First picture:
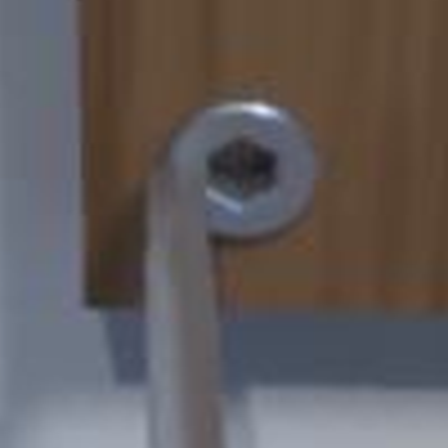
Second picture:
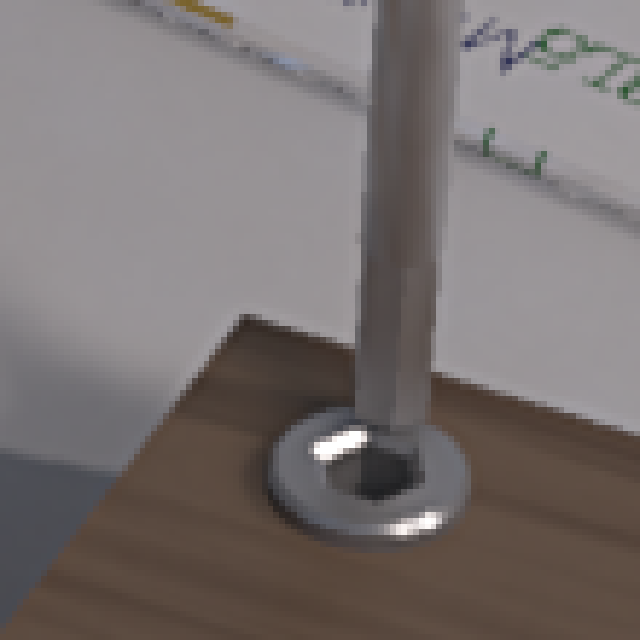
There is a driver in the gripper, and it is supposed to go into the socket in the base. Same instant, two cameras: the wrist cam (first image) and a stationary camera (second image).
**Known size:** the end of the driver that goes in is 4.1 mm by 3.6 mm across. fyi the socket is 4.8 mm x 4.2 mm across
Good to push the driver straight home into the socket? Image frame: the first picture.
Not yet. Twist the driver 3° counterclockwise, as seen from its rear end. Shift the driver 4 mm right. Then guide it straight in.
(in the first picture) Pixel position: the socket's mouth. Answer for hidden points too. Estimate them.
(242, 174)
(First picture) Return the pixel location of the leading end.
(174, 186)
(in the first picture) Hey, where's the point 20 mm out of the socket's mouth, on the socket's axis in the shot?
(265, 324)
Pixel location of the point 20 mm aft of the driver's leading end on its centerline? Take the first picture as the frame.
(182, 343)
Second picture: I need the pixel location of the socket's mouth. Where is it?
(369, 465)
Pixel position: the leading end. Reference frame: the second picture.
(389, 409)
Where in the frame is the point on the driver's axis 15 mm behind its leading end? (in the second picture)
(408, 156)
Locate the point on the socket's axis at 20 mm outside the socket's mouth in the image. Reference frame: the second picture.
(400, 128)
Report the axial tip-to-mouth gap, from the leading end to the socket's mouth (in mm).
0
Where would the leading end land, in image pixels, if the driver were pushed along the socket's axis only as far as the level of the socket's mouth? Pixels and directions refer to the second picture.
(388, 412)
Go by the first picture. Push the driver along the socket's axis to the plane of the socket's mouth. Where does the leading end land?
(174, 184)
